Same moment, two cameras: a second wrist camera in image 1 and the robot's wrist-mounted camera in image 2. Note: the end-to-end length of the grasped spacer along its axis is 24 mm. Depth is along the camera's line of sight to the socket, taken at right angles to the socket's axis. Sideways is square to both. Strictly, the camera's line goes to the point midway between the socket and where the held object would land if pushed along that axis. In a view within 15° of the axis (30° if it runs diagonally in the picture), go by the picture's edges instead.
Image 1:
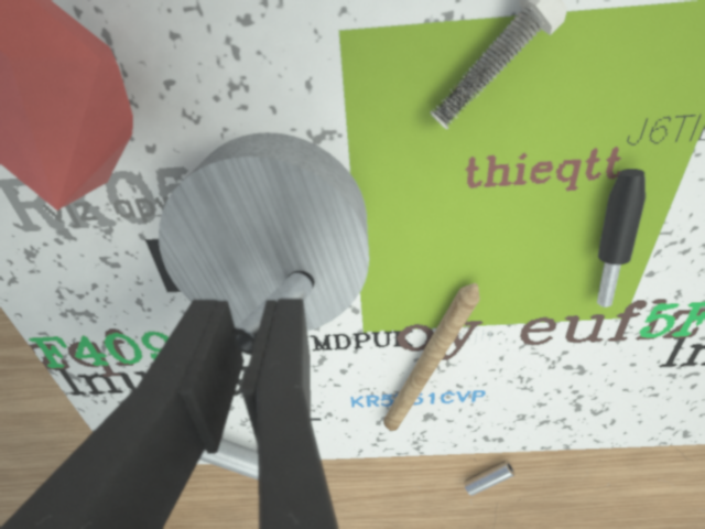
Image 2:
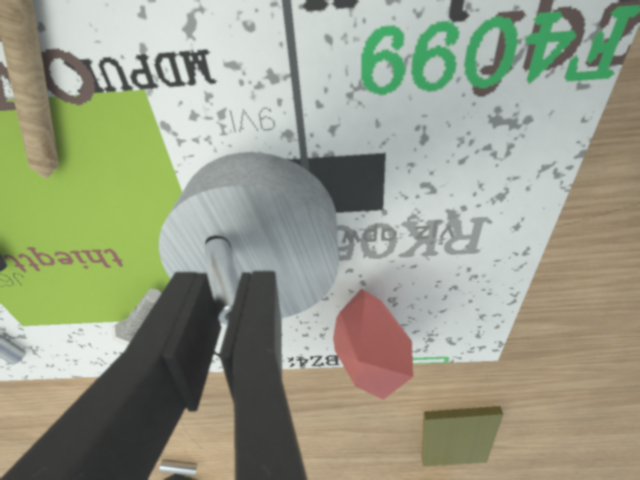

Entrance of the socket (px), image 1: (300, 281)
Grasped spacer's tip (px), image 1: (300, 285)
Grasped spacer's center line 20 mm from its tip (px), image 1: (255, 331)
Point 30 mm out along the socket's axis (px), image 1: (283, 371)
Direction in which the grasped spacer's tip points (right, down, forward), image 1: [0.36, -0.46, 0.81]
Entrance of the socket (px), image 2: (218, 245)
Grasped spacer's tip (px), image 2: (217, 248)
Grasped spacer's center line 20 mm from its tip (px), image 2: (230, 302)
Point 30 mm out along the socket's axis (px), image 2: (185, 334)
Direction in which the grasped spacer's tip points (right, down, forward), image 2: [-0.36, -0.63, 0.68]
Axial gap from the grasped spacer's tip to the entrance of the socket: 1.4 mm
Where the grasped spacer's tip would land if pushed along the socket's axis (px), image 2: (218, 245)
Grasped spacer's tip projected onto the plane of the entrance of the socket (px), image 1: (300, 281)
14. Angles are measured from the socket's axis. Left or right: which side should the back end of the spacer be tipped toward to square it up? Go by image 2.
Left
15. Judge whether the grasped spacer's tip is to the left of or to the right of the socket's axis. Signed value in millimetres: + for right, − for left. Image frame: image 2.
0.0
